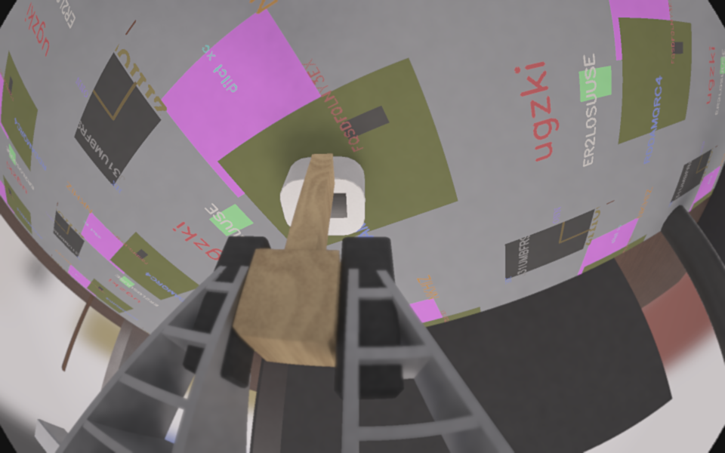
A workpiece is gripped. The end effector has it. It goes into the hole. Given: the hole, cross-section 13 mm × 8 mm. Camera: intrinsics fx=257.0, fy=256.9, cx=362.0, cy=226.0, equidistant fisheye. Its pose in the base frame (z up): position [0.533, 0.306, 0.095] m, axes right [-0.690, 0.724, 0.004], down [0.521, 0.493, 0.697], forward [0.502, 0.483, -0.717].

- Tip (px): (323, 169)
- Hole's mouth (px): (336, 205)
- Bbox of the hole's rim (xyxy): [325, 192, 347, 218]
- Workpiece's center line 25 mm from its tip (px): (312, 223)
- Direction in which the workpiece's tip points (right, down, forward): [0.00, -0.70, 0.72]
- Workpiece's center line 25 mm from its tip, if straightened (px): (312, 223)
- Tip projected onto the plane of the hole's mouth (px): (326, 157)
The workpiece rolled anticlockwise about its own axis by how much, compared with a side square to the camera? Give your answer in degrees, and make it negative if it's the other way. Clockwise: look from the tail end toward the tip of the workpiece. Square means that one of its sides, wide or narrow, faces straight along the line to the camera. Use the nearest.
+15
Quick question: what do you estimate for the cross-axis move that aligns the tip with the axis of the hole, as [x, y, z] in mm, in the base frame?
[14.3, 16.7, 0.0]
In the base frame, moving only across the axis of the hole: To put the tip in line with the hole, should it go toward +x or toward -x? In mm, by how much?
14.3 mm +x
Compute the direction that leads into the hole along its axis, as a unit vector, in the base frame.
[0.00, 0.00, -1.00]
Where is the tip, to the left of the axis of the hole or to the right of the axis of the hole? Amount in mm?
6.5 mm left
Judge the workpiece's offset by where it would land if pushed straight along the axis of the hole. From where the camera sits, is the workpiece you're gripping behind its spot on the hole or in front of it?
In front
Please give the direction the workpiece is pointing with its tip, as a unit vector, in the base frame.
[0.00, 0.00, -1.00]
